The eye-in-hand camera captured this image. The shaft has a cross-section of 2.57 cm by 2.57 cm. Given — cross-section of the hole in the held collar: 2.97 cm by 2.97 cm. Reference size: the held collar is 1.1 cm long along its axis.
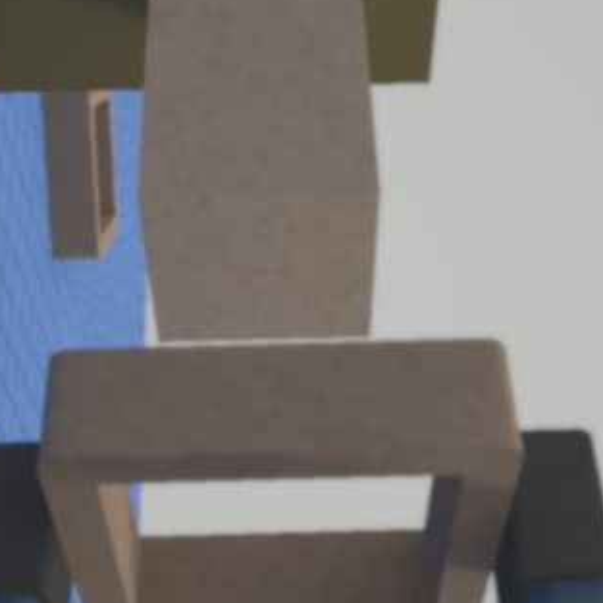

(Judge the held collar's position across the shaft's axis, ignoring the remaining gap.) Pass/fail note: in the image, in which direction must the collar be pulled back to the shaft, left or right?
Left

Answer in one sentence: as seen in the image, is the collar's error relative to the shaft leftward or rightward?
Its error is rightward.

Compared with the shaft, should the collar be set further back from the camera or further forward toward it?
Further back

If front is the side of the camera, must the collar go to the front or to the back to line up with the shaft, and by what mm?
To the back, 7 mm.

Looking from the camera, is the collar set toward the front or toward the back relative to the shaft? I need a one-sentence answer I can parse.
It is set toward the front.
